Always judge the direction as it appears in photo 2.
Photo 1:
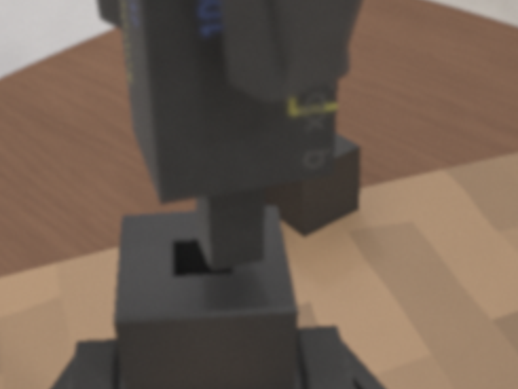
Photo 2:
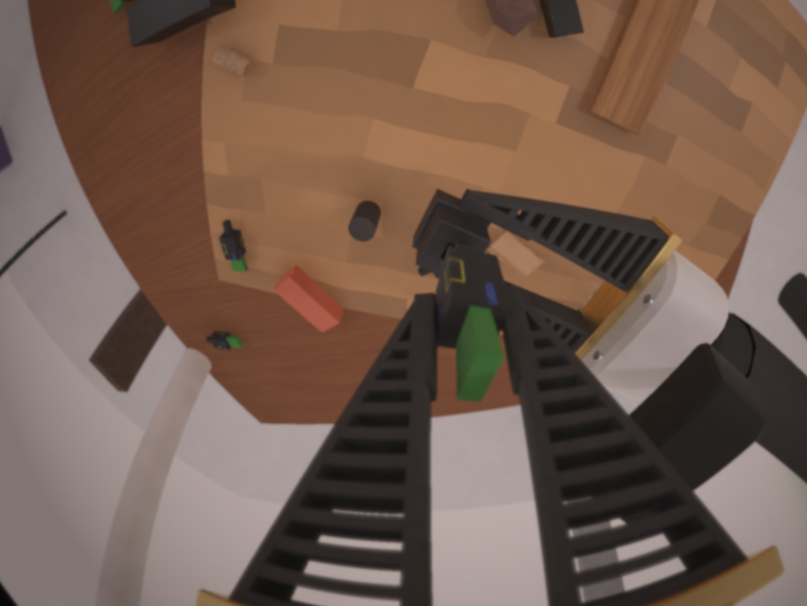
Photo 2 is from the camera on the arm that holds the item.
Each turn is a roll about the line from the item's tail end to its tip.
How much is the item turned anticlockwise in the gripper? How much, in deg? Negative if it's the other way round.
-19
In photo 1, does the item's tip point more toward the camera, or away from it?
Away
